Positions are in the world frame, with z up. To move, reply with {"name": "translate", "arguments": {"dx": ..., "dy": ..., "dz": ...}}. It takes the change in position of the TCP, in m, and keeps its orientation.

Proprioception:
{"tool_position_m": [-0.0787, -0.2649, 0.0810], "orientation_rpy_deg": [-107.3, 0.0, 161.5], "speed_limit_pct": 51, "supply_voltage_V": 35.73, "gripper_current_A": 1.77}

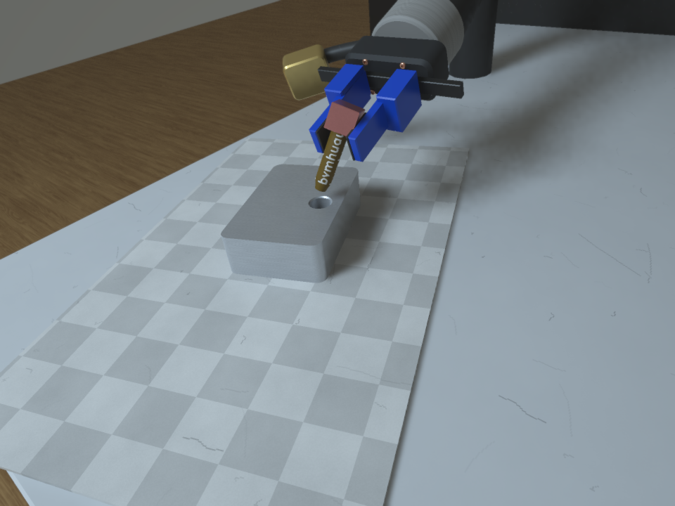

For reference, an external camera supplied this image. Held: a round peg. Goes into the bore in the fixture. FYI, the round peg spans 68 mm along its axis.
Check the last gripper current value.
1.77 A
